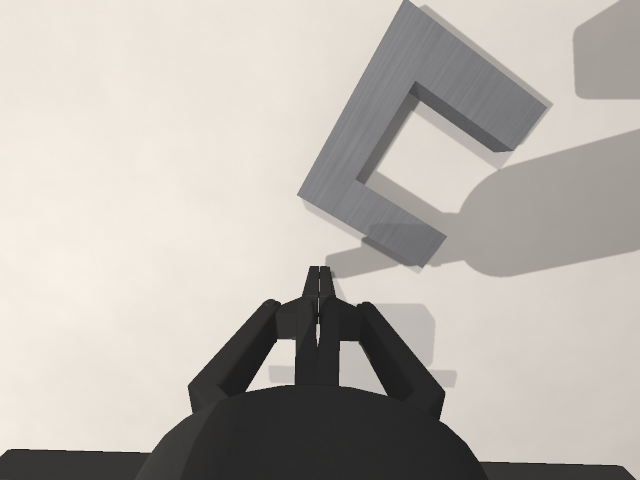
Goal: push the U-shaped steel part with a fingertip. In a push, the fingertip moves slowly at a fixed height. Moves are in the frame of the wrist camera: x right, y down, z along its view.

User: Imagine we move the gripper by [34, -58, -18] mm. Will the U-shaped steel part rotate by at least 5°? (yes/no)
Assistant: no

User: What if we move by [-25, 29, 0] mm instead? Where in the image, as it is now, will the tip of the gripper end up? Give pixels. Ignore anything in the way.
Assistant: [278, 324]

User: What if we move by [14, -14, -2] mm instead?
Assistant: [342, 255]

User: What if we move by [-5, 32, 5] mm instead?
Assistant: [312, 325]
